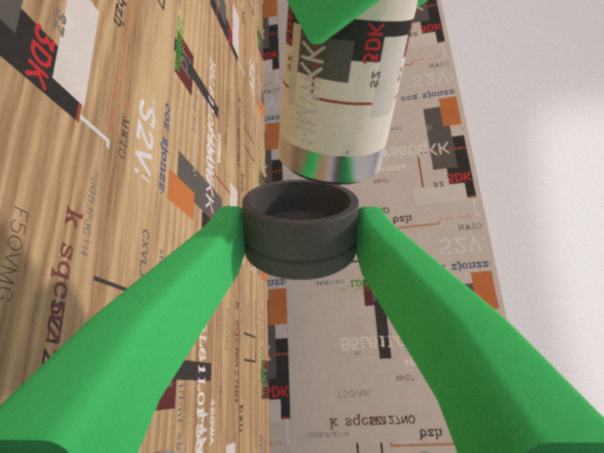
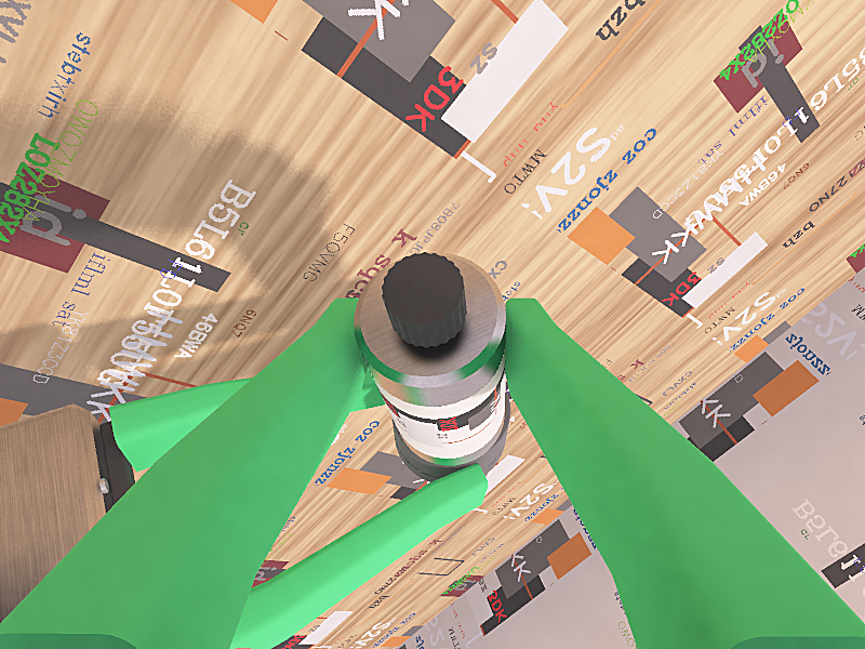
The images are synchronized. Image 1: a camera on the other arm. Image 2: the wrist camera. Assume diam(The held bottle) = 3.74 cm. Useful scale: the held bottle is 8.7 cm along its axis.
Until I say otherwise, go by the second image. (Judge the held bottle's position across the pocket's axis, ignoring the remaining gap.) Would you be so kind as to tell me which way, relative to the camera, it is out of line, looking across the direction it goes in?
Toward the camera

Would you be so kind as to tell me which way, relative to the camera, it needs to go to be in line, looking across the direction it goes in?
Away from the camera

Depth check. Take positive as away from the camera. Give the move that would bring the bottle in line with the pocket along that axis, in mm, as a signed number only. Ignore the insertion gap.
+12

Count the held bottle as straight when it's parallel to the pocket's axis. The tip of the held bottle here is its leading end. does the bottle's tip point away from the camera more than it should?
yes

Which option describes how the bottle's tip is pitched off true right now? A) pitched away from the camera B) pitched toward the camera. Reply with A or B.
A

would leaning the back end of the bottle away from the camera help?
yes

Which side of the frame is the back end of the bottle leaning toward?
Left
